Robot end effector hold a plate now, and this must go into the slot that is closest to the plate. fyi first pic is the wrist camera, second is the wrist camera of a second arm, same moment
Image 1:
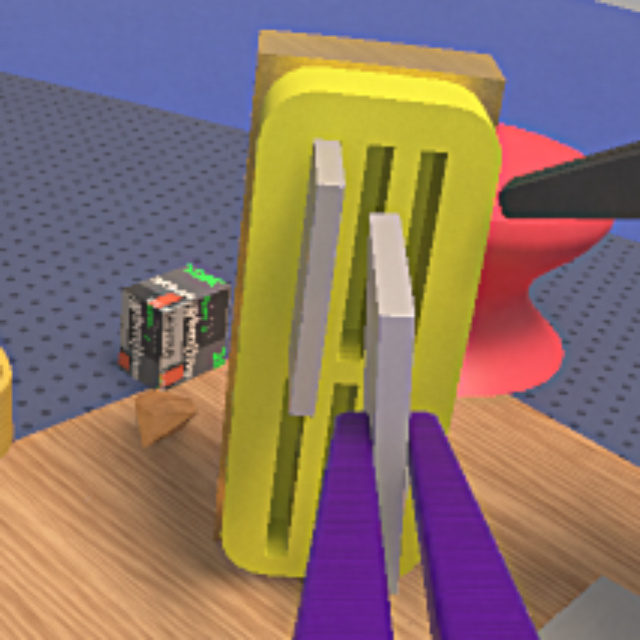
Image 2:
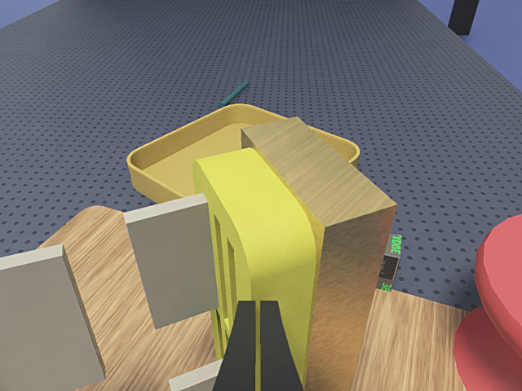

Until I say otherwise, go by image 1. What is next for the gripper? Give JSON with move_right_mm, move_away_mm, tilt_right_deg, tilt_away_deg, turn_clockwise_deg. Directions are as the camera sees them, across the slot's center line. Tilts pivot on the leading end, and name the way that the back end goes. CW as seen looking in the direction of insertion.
{"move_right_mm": -0.4, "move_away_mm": 1.8, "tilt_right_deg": 1, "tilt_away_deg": 2, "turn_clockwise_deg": 6}
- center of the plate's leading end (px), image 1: [379, 344]
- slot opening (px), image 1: [365, 258]
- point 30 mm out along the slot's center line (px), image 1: [374, 326]
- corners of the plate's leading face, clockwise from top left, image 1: [369, 213], [399, 214], [387, 463], [360, 462]
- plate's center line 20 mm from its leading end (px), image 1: [384, 400]
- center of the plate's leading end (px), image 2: [86, 318]
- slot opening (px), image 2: [222, 278]
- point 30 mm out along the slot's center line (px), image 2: [125, 310]
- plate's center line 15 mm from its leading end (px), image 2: [27, 334]
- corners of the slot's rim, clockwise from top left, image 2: [213, 212], [220, 224], [229, 331], [224, 319]
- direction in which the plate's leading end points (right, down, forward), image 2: [0.93, -0.21, 0.31]
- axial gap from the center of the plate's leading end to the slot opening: 40.3 mm
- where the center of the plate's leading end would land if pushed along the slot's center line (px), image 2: [221, 274]
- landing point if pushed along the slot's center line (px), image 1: [366, 250]
